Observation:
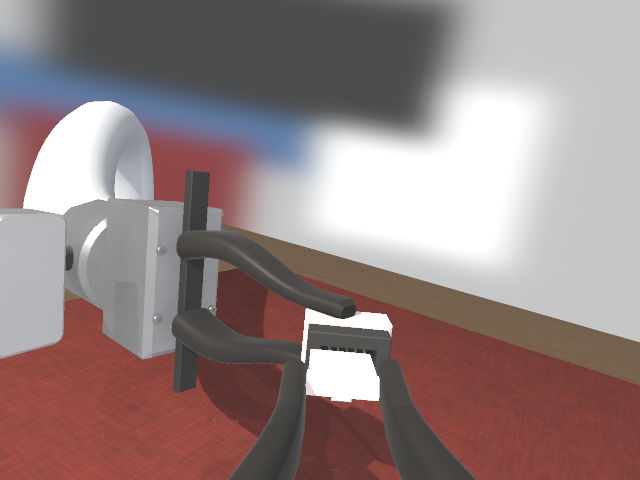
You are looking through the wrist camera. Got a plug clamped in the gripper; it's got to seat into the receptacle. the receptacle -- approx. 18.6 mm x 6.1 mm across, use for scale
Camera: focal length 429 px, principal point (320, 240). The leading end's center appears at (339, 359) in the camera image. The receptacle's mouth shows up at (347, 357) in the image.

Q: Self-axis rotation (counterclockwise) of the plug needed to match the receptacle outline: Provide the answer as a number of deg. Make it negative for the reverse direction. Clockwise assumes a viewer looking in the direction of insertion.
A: 0

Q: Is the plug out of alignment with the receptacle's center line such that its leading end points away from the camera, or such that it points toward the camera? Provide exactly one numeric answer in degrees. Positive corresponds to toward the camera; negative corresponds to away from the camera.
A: 0

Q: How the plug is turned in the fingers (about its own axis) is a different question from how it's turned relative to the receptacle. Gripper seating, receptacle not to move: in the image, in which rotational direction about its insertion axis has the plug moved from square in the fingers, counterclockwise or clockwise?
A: Clockwise

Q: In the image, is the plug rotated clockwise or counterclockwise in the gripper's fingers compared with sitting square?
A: clockwise

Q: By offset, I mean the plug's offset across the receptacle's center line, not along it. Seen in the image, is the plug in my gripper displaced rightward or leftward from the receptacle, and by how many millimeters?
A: Leftward, 3 mm

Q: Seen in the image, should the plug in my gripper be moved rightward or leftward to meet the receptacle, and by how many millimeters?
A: Rightward, 3 mm

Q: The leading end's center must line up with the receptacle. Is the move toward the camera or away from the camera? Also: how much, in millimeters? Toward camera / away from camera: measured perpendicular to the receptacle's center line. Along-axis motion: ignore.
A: Away, 4 mm

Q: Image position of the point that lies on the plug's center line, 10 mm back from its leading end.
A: (341, 373)

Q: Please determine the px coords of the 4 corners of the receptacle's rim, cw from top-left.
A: (320, 345), (377, 350), (375, 368), (318, 363)

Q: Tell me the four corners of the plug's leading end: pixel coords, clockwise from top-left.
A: (310, 348), (369, 353), (367, 371), (308, 365)

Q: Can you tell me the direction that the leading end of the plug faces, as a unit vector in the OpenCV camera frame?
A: [-0.01, -0.12, 0.99]

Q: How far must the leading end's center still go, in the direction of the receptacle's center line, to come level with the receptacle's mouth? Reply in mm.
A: 10 mm

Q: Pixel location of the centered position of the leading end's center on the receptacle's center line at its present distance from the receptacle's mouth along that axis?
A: (350, 370)

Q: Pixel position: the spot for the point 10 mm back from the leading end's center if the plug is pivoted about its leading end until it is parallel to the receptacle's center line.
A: (341, 373)

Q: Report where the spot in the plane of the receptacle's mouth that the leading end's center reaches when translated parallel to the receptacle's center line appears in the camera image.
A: (337, 347)
